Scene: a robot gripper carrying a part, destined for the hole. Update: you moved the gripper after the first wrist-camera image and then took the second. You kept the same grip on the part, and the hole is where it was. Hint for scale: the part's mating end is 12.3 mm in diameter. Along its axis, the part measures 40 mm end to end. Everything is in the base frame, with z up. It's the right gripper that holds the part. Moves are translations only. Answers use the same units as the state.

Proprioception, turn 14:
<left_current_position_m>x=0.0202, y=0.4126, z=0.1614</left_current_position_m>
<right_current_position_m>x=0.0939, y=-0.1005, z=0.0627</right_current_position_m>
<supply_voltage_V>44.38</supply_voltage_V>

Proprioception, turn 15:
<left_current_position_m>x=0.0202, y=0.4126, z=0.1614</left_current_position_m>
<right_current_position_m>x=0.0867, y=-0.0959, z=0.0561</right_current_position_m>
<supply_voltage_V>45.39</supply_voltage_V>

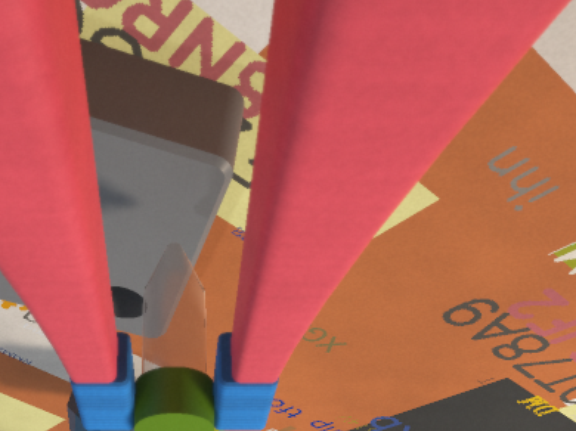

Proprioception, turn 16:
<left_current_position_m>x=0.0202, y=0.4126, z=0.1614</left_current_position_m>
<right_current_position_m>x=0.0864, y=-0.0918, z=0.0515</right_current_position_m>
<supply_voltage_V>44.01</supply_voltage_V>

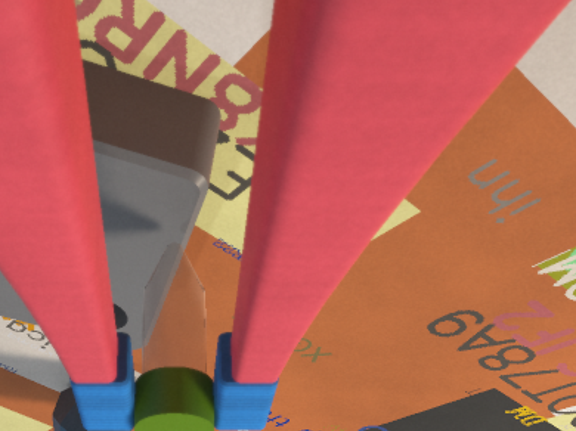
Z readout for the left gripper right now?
0.1614
